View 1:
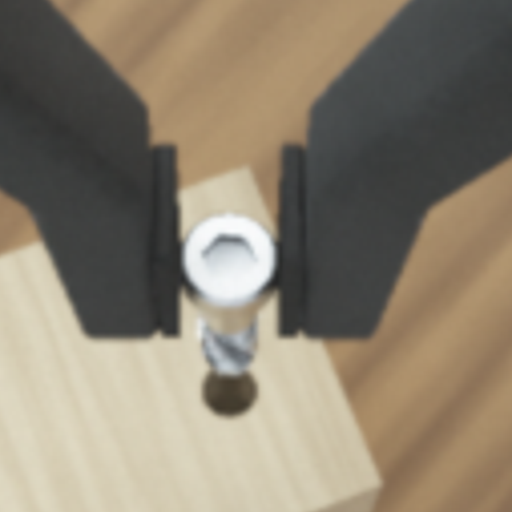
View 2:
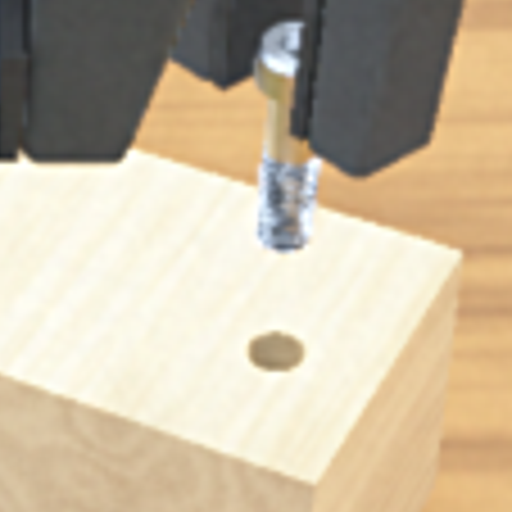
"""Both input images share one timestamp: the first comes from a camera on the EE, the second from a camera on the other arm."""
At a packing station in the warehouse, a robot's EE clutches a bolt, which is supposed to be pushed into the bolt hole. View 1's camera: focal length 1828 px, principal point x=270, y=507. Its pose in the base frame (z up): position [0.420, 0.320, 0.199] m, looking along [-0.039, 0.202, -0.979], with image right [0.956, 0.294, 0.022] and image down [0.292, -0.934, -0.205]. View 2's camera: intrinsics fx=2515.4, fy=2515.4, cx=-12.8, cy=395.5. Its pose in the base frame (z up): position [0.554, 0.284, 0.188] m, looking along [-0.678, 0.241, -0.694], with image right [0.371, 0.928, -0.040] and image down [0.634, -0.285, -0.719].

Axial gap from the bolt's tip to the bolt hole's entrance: 13 mm
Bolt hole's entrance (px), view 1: x=229, y=390
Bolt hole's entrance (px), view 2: x=275, y=351
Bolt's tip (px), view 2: x=282, y=238
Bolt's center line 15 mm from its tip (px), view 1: x=229, y=282
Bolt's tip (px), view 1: x=229, y=349
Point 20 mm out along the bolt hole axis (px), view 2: x=285, y=179
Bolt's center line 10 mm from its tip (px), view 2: x=292, y=144
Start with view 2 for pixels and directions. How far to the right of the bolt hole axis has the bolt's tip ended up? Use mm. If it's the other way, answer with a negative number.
0
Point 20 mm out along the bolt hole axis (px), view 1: x=229, y=326
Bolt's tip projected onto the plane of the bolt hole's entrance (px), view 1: x=229, y=389
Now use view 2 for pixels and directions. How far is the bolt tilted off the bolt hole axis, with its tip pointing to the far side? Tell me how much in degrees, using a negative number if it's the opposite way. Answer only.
-3
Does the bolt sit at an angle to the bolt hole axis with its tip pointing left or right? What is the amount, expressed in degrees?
3° left
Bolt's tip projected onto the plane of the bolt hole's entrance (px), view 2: x=276, y=351
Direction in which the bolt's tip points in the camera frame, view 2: [-0.01, 0.75, 0.66]
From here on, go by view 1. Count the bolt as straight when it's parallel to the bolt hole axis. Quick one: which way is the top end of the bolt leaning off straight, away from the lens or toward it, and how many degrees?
Away from the lens, 4°
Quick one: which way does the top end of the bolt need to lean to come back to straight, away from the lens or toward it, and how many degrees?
Toward the lens, 4°
